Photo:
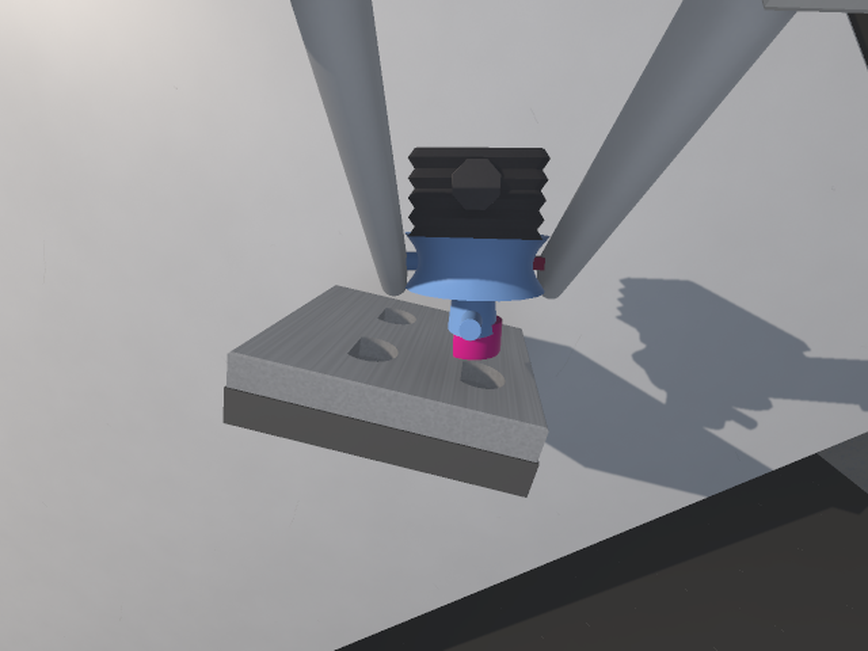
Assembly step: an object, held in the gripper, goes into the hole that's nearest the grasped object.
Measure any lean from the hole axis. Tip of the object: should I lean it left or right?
Left.

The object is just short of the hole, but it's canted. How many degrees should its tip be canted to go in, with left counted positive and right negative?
+11.3°

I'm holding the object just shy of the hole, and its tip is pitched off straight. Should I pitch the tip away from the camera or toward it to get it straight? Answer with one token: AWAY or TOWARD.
AWAY

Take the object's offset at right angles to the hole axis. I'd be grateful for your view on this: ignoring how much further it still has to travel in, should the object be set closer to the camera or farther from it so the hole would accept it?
farther

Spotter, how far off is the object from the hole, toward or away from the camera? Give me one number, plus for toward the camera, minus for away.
+7.0 mm

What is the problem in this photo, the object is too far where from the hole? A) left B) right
A

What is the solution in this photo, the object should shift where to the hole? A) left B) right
B

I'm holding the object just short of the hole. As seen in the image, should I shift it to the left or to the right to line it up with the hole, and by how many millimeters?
To the right, 4.5 mm
